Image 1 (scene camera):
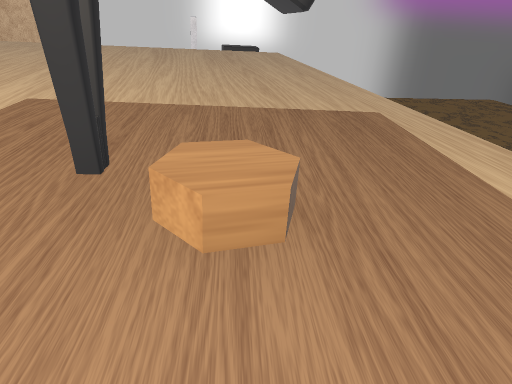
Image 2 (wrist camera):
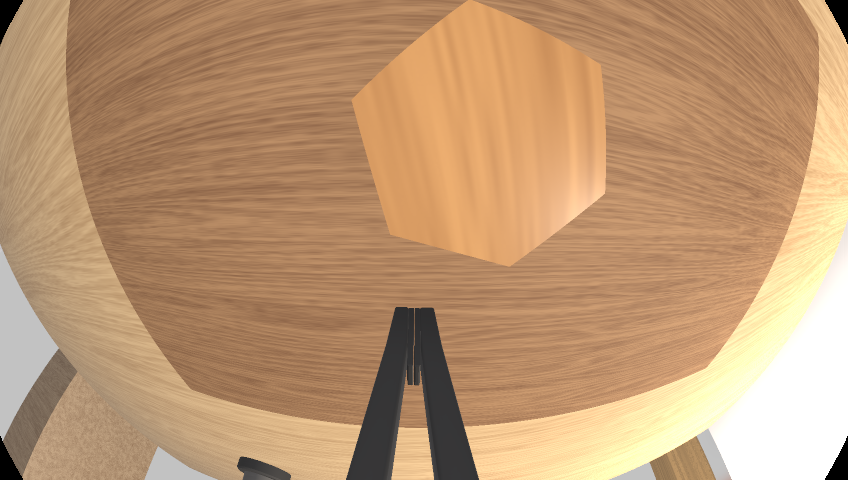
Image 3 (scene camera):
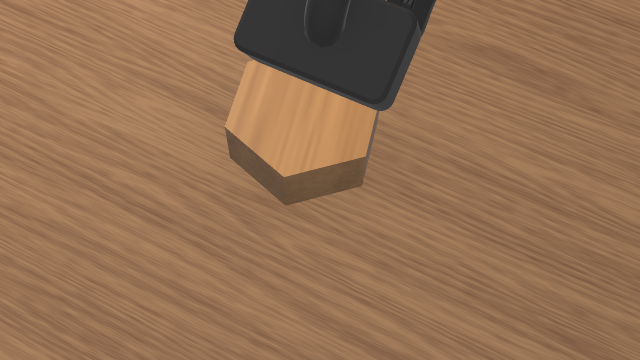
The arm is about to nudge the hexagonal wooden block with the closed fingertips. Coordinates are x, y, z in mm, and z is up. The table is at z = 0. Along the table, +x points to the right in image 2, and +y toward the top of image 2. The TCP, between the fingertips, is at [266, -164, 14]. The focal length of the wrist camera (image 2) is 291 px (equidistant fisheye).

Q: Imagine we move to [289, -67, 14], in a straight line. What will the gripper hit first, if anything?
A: The hexagonal wooden block

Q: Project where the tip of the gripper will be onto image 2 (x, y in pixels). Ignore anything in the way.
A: [491, 55]
